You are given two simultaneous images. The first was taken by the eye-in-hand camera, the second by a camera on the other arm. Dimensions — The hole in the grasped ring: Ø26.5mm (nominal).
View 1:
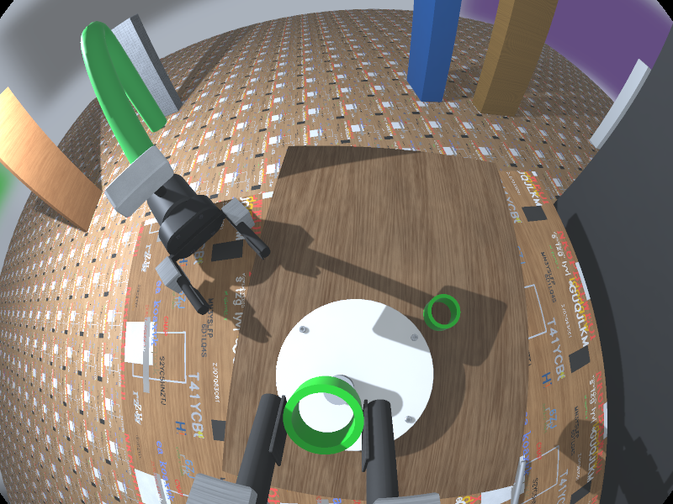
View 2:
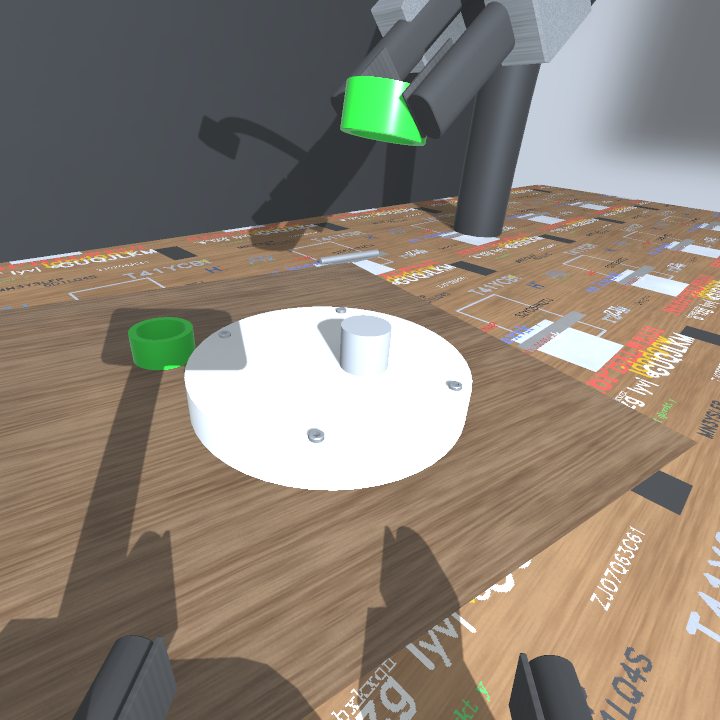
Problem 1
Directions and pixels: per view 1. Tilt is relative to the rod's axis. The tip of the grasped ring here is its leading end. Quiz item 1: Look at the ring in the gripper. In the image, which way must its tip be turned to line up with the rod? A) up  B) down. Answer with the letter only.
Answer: B
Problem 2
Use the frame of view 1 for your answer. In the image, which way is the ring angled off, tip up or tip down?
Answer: Tip up
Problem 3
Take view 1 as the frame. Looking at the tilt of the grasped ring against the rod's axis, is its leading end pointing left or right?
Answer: Left
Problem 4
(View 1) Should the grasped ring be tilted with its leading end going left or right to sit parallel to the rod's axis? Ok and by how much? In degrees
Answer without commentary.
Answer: Right, 2°
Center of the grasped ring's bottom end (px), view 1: (326, 408)
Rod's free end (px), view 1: (338, 390)
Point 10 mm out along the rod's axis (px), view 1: (337, 391)
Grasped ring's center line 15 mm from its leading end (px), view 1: (323, 419)
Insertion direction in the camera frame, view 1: [0.07, 0.41, 0.91]
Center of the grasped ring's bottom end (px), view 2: (382, 137)
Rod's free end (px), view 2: (366, 325)
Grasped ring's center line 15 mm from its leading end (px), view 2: (389, 94)
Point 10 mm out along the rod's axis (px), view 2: (367, 306)
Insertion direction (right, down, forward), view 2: [-0.06, 0.87, 0.48]
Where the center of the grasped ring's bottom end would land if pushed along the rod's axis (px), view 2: (368, 325)
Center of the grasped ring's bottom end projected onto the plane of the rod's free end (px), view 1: (337, 391)
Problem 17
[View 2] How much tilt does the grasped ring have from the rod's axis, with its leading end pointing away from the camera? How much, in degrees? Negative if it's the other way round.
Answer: -8
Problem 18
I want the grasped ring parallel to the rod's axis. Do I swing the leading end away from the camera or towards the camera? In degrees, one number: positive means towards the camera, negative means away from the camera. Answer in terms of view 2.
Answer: -8
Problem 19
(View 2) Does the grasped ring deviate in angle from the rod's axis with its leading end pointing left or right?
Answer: Left
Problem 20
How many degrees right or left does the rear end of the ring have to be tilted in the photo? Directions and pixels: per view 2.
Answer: 6° left.
